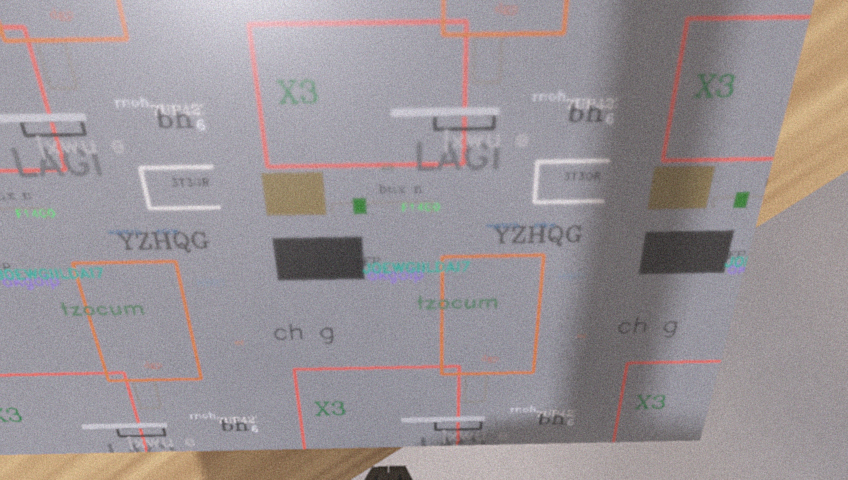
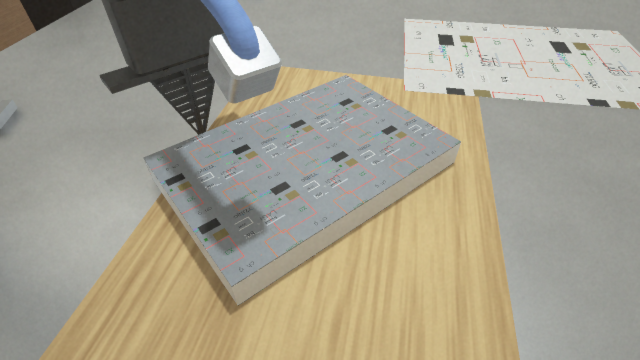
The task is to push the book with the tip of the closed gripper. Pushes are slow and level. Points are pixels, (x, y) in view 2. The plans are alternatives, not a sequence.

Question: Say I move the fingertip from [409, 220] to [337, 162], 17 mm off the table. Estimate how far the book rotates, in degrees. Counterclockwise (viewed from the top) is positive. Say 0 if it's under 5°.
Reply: 6

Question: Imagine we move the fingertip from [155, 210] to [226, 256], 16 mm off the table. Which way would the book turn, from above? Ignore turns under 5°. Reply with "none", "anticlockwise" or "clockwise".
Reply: anticlockwise

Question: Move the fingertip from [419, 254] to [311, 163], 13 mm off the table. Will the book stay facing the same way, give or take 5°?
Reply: Yes.

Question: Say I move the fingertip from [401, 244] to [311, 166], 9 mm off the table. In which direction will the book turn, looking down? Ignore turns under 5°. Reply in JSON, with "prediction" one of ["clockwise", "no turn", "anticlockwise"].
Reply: {"prediction": "no turn"}

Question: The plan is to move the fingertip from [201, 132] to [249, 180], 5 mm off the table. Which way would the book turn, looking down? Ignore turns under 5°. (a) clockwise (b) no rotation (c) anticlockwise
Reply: c

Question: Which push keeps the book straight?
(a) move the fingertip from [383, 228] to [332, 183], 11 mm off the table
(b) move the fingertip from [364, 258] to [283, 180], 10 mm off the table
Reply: (a)

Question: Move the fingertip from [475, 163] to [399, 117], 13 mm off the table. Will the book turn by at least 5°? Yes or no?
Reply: Yes

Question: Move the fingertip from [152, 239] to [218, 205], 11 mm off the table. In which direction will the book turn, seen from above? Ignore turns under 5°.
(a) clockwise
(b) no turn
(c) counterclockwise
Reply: b

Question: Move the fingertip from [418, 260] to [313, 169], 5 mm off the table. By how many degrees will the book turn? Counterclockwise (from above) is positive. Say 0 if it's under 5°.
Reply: 0

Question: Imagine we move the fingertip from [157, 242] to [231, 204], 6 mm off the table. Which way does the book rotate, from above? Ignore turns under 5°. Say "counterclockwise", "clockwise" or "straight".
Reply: straight

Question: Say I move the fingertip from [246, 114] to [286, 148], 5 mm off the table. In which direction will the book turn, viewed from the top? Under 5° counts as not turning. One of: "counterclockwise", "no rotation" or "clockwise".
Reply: no rotation

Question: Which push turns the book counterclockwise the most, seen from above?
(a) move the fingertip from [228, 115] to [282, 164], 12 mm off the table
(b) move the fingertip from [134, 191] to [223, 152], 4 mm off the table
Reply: (a)
